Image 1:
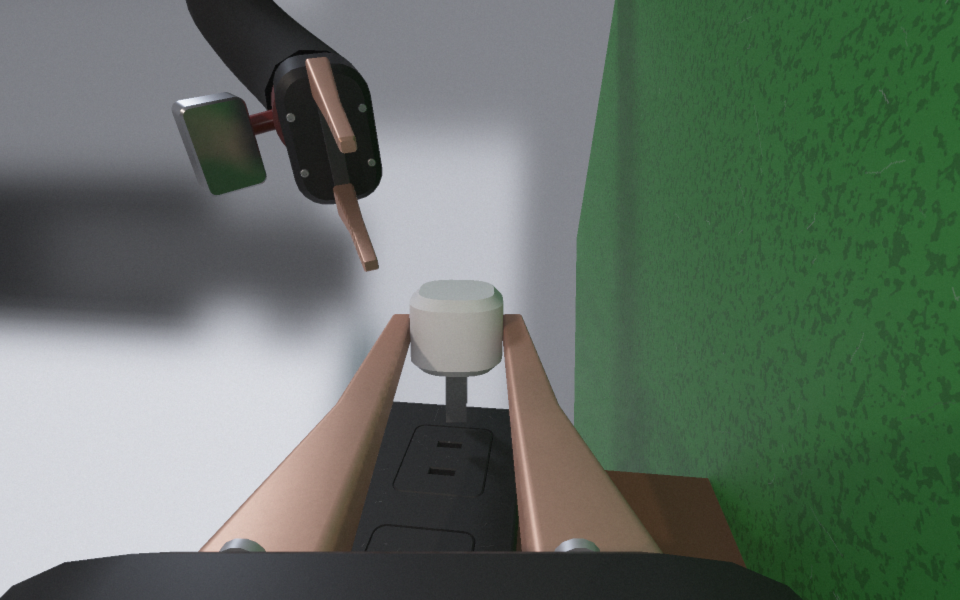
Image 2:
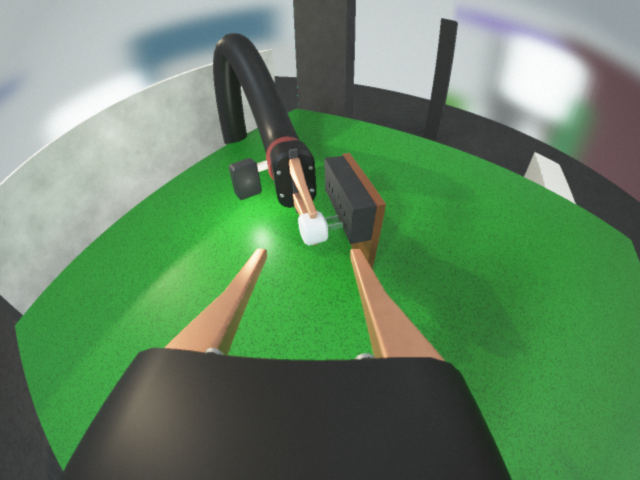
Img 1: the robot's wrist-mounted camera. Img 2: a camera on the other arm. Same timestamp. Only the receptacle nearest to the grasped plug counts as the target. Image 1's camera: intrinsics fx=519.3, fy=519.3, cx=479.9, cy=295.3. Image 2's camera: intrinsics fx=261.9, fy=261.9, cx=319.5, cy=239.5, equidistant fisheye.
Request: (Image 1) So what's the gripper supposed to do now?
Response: Swing the grasped plug's back end 5° to the near side, pivoting on its tip. Roll it 7° clockwise, as seen from its back end. Shift the grasped plug 3.6 mm left and 13.7 mm to the near side. Then guide it straight in.
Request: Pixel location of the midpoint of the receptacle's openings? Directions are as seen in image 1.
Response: [446, 457]
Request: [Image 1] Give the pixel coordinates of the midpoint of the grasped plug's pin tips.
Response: [457, 412]
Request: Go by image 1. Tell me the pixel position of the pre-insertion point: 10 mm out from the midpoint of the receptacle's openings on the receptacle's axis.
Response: [445, 429]
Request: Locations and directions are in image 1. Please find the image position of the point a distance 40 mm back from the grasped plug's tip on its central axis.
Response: [457, 291]
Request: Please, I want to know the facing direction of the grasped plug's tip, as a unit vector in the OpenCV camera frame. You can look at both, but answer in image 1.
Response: [-0.01, 0.96, 0.26]
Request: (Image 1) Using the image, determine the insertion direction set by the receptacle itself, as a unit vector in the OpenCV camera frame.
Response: [0.00, 0.94, 0.34]
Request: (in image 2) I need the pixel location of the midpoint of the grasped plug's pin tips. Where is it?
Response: [340, 221]
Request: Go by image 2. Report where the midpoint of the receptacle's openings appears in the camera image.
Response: [342, 210]
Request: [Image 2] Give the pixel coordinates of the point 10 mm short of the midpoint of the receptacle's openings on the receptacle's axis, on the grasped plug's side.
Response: [333, 212]
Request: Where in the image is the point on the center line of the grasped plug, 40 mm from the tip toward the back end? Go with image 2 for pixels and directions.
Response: [302, 230]
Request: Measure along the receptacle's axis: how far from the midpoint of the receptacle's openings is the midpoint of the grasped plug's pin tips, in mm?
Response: 6.7 mm
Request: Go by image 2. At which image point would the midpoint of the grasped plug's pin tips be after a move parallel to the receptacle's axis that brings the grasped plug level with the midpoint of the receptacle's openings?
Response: [346, 220]
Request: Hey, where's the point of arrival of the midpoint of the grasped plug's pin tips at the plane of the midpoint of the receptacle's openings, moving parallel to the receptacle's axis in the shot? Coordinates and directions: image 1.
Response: [457, 430]
